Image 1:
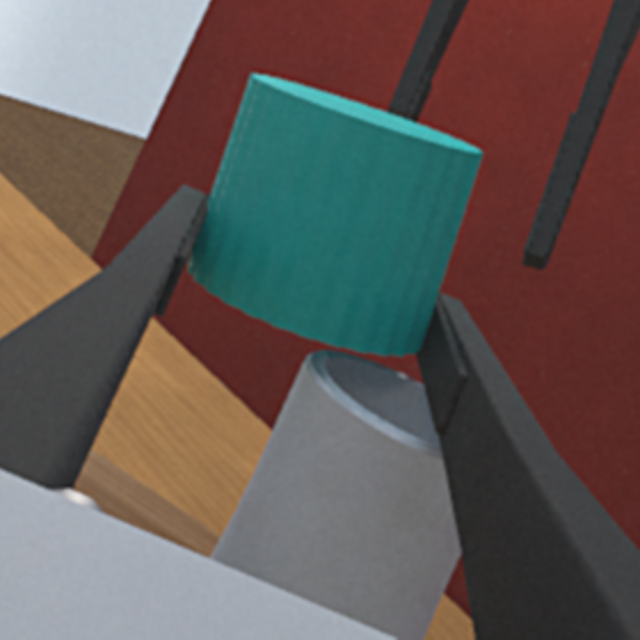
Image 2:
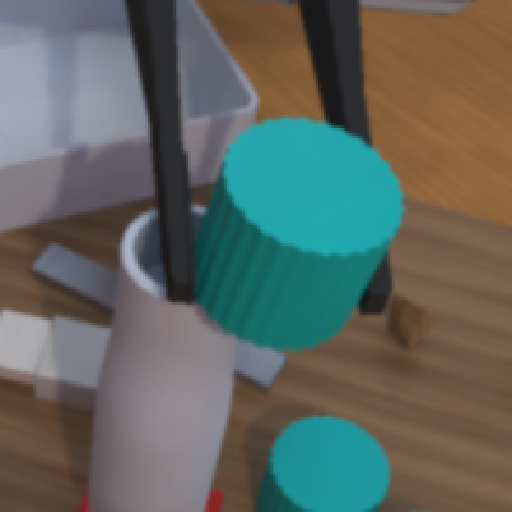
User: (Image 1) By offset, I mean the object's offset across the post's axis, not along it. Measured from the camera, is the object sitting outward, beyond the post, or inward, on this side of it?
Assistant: Outward
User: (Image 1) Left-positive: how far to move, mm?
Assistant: -17.8 mm
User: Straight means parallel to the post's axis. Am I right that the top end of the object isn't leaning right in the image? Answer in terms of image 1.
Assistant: Yes
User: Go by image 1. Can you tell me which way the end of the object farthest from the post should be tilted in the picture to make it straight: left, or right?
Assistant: Right
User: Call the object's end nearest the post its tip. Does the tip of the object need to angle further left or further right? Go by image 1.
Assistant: Further left
